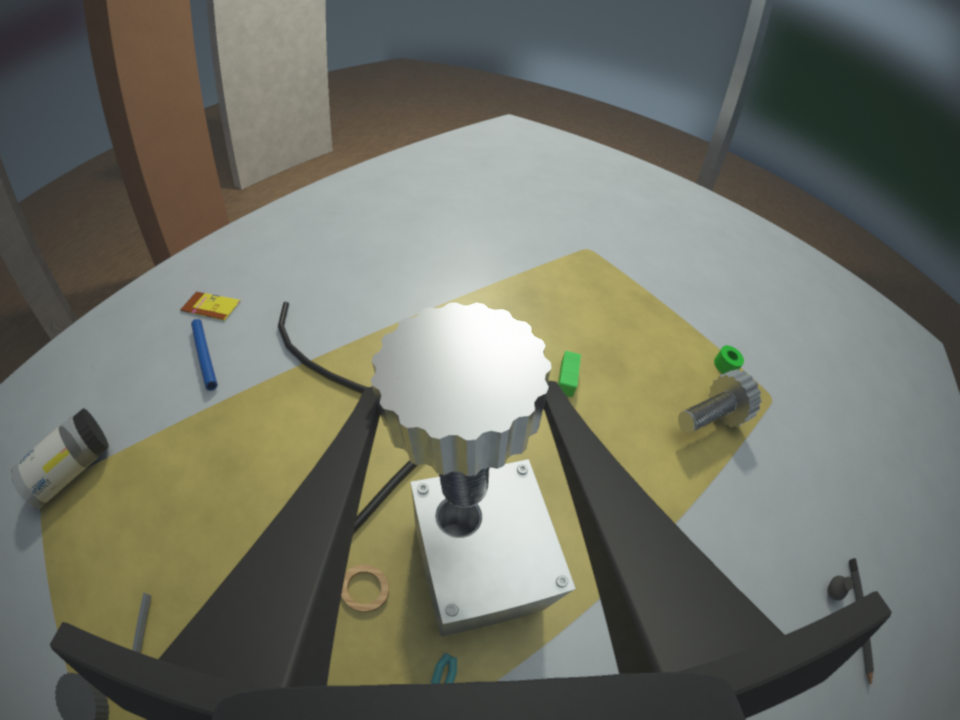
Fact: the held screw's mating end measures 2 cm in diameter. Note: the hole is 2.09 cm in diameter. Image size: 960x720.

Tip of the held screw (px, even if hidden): (464, 486)
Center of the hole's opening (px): (458, 516)
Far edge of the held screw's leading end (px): (467, 467)
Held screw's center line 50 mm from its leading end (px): (462, 419)
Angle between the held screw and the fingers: 66°
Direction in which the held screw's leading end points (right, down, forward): [0.00, 0.66, 0.75]
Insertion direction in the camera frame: [-0.08, 0.67, 0.74]
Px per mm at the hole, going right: 2.0
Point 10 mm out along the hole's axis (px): (460, 508)
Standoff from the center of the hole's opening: 42 mm
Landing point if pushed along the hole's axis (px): (459, 521)

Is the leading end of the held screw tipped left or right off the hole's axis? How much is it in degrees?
Right, 5°

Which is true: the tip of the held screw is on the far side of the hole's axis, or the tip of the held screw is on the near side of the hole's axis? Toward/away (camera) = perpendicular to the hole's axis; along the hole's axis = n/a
Near side

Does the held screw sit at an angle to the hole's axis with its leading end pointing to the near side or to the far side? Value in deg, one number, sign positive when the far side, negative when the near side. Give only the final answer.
+1

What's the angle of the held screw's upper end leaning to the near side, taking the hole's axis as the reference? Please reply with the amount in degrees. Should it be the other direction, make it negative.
+1
